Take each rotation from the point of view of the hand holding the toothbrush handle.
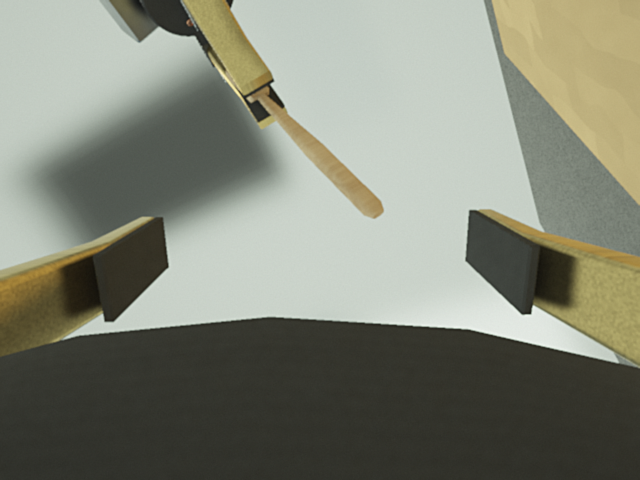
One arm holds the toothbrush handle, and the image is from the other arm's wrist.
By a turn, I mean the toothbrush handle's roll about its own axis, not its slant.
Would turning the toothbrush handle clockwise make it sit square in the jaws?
Yes
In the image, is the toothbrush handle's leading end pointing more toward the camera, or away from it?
Toward
